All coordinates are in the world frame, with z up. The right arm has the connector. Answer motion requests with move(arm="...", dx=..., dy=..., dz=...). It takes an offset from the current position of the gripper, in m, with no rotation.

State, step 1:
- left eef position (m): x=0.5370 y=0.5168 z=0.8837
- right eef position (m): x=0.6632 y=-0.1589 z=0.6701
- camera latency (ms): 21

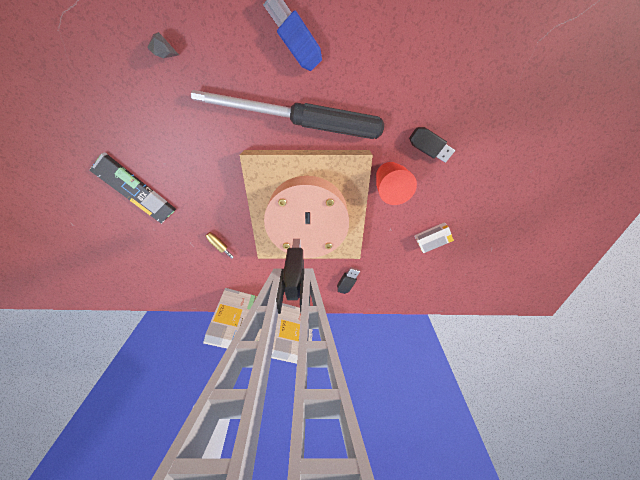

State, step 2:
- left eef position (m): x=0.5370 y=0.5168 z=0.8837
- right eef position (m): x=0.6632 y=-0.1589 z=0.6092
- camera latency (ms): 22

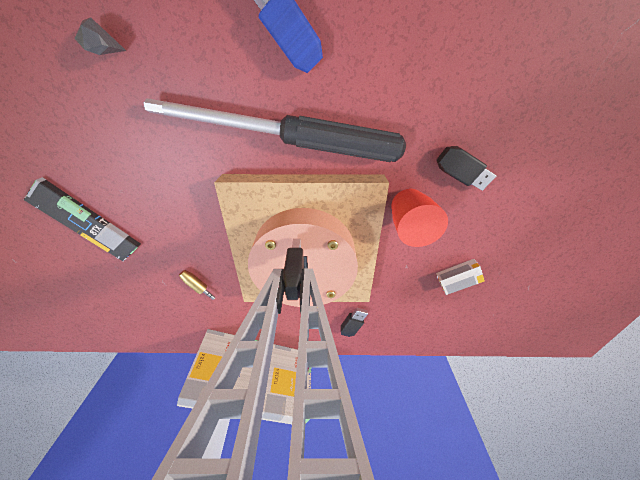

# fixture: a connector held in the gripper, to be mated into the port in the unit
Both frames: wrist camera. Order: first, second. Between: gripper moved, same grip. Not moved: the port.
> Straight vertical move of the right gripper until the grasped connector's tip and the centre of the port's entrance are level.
move(arm="right", dx=0.0000, dy=0.0000, dz=-0.0030)

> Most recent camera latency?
22 ms

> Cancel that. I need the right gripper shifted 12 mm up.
move(arm="right", dx=0.0000, dy=0.0000, dz=0.0120)
